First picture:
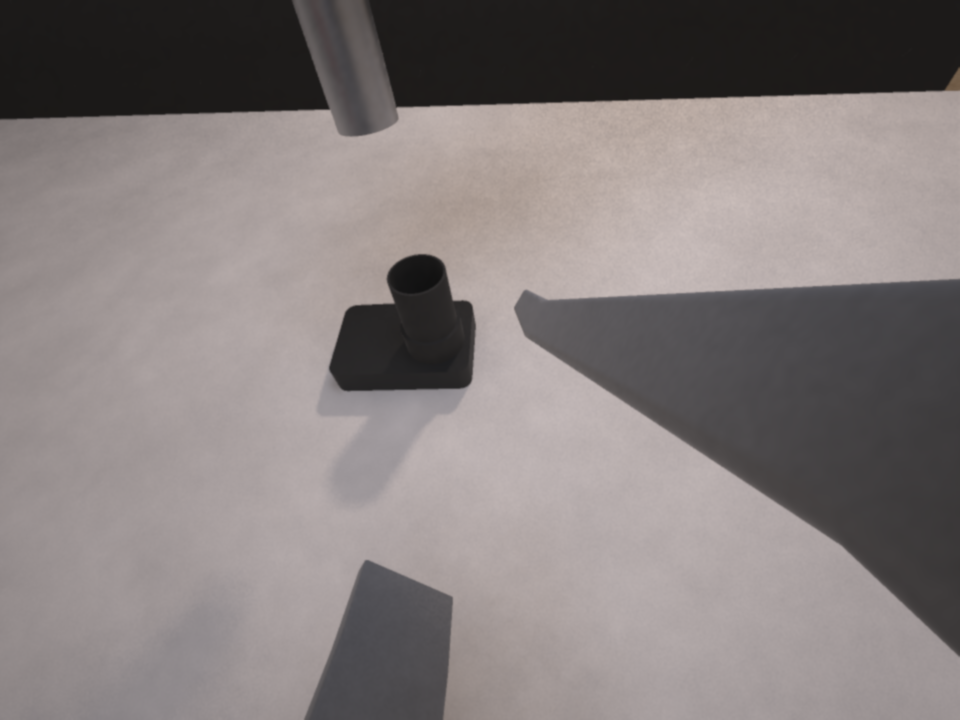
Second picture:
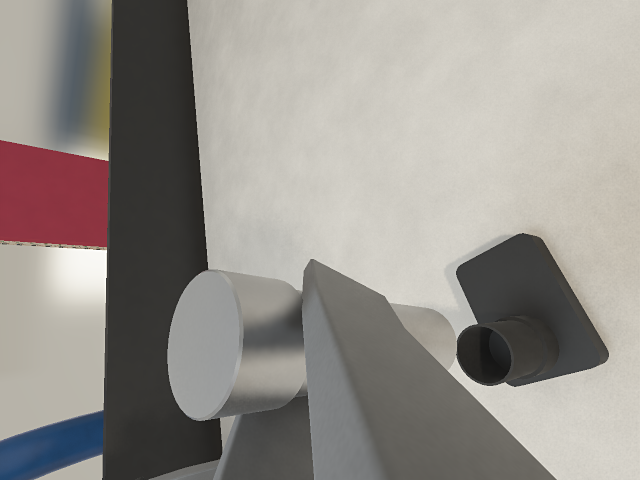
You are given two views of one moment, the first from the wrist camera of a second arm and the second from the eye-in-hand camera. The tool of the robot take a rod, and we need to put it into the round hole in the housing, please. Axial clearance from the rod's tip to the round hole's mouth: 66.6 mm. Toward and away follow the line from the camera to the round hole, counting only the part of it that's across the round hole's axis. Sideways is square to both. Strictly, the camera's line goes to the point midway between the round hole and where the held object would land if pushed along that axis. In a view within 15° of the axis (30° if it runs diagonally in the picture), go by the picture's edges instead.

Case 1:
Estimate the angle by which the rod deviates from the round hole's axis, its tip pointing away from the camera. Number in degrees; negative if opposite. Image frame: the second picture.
+8
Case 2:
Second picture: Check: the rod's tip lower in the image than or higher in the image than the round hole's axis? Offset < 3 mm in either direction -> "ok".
Higher
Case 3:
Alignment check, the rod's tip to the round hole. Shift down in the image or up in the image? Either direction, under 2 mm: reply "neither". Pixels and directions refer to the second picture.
Down
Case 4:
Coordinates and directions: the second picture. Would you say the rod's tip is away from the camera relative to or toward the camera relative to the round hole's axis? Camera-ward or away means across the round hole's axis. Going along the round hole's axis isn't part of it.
Toward
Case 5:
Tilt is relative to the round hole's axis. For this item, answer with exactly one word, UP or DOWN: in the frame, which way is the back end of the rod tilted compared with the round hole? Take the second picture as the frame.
UP
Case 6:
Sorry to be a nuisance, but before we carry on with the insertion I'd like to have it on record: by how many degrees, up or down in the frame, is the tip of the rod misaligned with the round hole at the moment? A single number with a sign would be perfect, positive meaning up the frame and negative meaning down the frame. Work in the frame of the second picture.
-4°
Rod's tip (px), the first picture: (368, 124)
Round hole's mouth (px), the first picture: (416, 274)
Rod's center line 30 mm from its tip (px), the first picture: (342, 36)
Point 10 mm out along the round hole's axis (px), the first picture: (411, 258)
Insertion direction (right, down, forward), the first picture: [0.11, 0.60, 0.79]
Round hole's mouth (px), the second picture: (482, 354)
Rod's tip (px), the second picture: (423, 342)
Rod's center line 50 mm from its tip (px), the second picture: (331, 341)
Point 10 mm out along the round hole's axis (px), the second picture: (472, 356)
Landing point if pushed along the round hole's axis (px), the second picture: (506, 329)
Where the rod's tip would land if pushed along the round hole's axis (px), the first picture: (406, 252)
